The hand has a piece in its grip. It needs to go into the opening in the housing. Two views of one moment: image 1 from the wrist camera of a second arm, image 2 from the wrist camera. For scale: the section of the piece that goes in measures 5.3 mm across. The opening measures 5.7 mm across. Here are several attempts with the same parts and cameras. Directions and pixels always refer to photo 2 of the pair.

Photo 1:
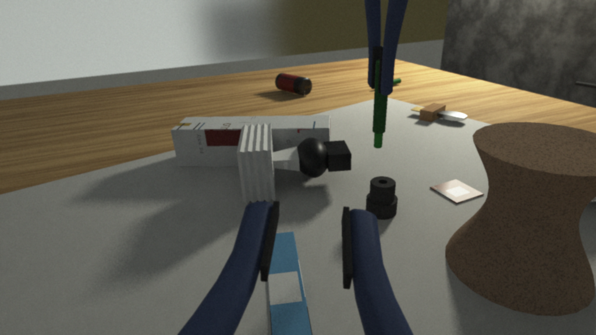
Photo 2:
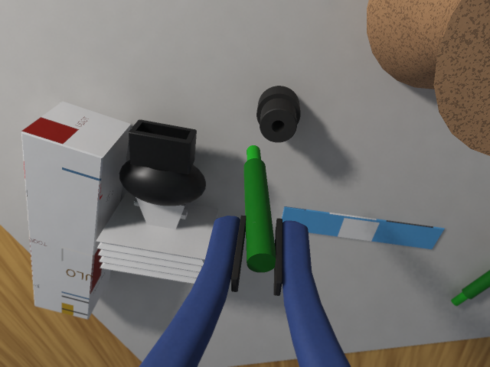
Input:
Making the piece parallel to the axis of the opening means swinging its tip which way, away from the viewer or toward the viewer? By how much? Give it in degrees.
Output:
Away, 2°

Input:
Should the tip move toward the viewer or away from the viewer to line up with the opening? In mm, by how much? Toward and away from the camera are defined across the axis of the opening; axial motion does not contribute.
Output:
Toward, 1 mm
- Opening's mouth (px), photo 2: (278, 126)
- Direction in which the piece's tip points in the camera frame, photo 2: [-0.03, -0.62, 0.78]

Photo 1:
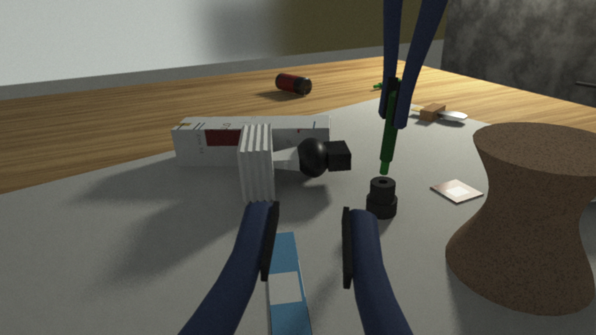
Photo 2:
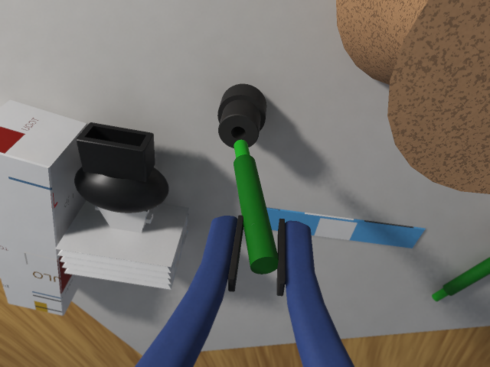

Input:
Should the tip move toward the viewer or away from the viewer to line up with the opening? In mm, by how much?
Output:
0 mm
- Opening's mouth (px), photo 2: (238, 132)
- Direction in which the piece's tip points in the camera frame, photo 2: [-0.14, -0.67, 0.73]
